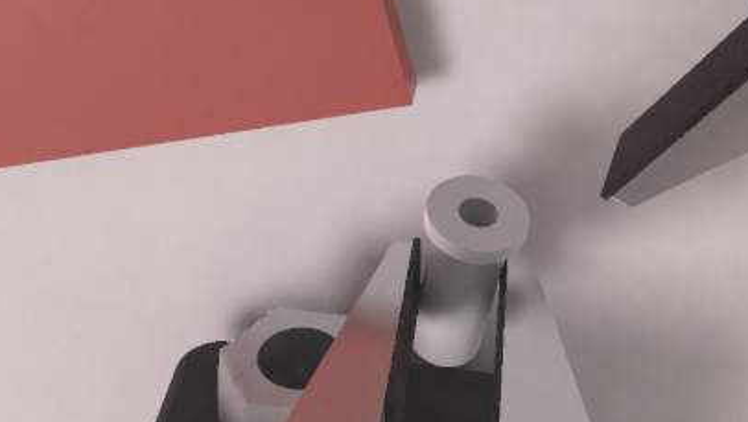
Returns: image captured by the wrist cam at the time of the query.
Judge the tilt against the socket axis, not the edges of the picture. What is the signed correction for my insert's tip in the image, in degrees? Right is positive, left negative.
4.8°
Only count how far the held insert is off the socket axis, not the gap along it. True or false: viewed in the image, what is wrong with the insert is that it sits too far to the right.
True
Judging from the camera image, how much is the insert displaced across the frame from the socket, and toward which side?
17 mm toward the right
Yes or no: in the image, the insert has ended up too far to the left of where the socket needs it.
No
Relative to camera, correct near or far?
Near
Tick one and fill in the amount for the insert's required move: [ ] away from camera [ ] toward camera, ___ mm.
Toward camera, 4 mm
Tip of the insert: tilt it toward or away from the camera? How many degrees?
Toward, 7.5°
